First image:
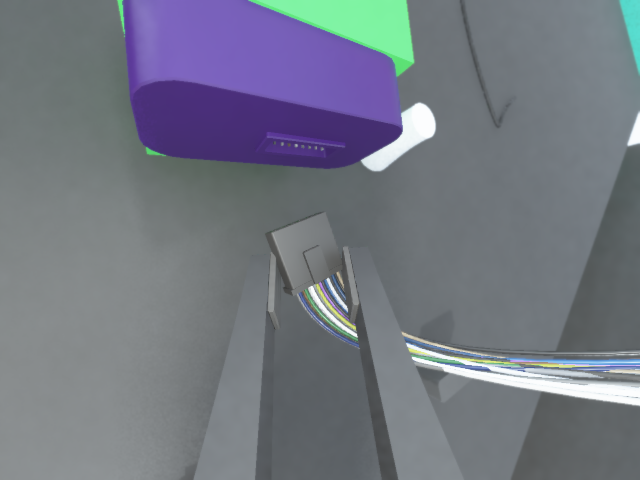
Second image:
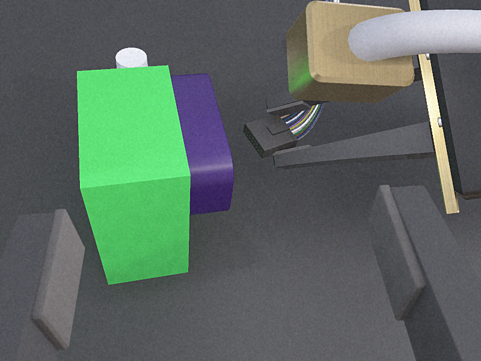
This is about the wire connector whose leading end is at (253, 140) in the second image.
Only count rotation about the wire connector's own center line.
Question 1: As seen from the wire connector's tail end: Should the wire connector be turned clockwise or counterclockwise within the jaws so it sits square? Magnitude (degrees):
counterclockwise, 28.2 degrees

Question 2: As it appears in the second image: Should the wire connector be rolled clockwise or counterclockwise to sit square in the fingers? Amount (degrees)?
clockwise, 28.2 degrees
